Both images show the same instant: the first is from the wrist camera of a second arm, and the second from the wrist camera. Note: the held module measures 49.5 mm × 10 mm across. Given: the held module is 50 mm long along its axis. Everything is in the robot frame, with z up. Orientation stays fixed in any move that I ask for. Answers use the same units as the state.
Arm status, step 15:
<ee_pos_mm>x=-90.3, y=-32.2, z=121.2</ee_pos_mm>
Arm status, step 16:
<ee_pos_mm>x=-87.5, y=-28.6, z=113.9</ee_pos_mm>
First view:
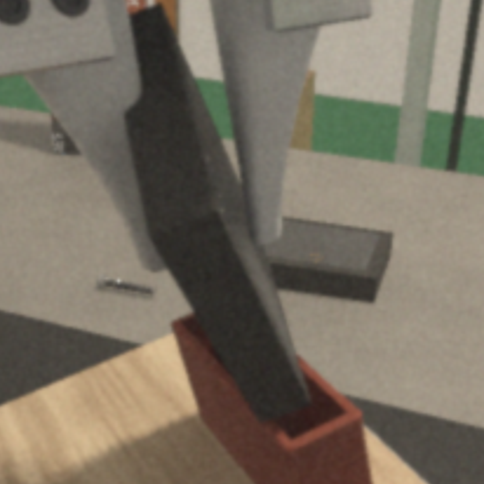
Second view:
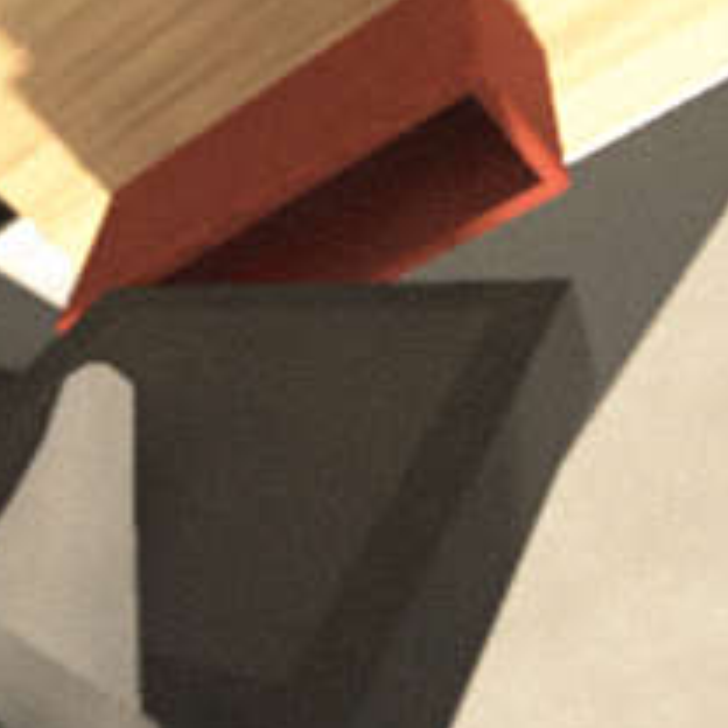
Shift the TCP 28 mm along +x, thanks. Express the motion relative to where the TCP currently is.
x=28.0, y=0.0, z=0.0
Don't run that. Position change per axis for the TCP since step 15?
x=2.8, y=3.6, z=-7.3
